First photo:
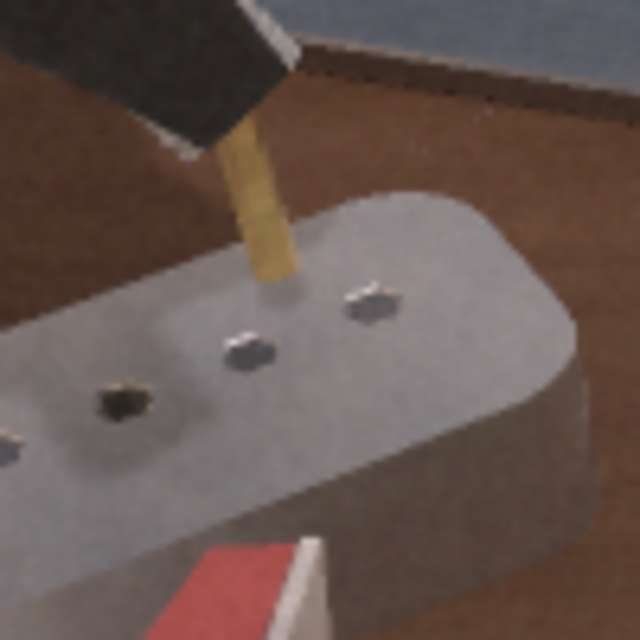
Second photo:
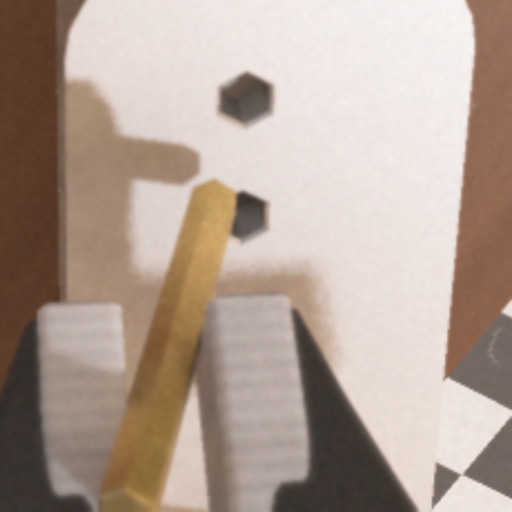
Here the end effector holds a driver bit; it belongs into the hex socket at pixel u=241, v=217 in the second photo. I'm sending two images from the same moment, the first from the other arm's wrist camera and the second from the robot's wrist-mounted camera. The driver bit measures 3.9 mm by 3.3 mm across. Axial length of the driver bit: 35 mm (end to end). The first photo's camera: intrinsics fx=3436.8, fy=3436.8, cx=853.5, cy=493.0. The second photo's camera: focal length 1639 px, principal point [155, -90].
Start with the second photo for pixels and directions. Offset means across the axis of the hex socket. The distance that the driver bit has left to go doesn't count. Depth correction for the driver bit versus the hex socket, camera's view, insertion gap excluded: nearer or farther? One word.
farther

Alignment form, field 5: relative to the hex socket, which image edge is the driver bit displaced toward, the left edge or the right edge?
Left edge

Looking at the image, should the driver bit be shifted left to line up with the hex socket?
No

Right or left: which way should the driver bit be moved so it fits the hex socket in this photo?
right

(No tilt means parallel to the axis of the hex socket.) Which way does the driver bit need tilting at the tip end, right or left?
Left

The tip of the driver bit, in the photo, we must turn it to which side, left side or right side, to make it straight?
left

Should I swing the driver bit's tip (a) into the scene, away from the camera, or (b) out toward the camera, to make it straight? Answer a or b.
b
